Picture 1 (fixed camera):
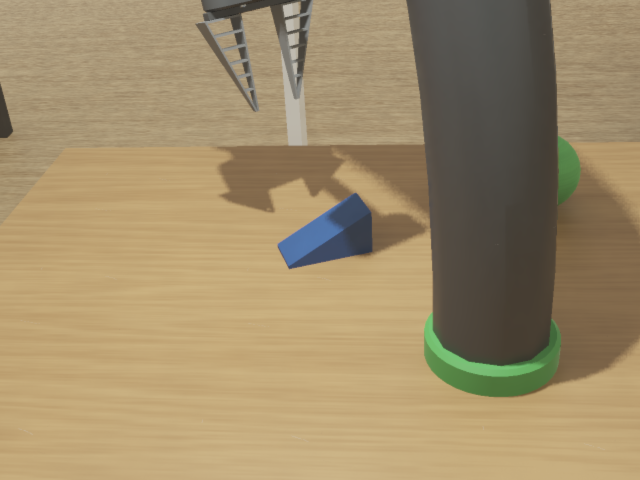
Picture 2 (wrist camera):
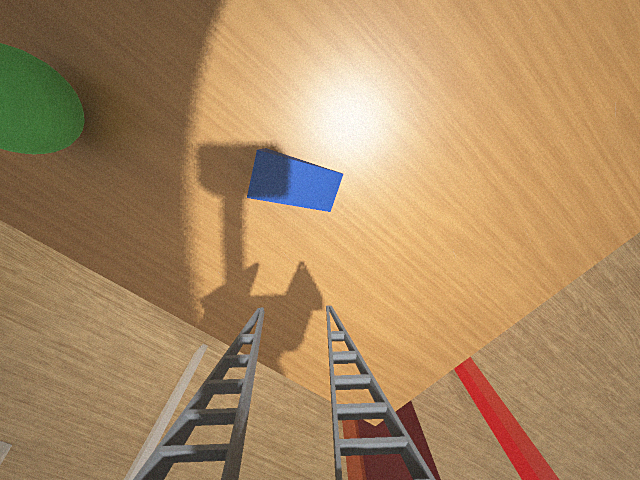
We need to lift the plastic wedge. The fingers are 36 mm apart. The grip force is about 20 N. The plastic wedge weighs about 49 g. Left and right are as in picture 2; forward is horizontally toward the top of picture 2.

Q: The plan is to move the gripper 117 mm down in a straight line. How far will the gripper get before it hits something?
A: About 111 mm
